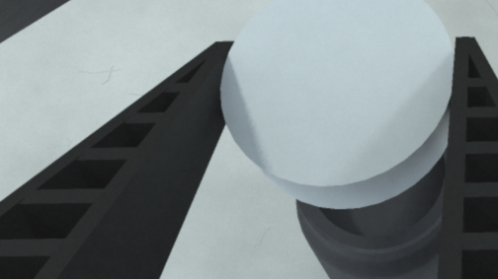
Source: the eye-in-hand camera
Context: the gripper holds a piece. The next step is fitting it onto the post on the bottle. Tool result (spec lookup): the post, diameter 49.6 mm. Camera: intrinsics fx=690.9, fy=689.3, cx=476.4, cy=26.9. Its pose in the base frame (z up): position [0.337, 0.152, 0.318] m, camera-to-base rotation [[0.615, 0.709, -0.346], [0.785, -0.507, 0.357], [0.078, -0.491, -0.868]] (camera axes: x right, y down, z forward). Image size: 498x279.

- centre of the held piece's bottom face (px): [352, 103]
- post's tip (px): [377, 168]
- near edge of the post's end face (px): [391, 247]
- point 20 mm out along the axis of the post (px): [374, 145]
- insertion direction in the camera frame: [-0.08, 0.49, 0.87]
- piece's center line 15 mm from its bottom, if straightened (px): [348, 78]
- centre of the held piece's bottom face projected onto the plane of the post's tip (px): [362, 151]
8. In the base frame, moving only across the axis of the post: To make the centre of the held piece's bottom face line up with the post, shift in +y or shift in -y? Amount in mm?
+y, 0.8 mm
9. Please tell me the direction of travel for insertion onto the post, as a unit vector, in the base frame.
[0.00, 0.00, -1.00]
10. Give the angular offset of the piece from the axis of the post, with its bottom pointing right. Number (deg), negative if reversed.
6
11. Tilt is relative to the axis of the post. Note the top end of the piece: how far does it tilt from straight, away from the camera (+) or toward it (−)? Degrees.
2°
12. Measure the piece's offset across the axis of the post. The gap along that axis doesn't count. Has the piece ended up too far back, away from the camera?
Yes
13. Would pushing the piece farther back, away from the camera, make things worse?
Yes
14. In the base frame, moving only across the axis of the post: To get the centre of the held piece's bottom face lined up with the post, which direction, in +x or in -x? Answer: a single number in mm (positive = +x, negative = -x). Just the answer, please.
7.0
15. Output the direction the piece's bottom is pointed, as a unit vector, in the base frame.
[0.07, 0.08, -0.99]
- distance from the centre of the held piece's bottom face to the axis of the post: 7.0 mm
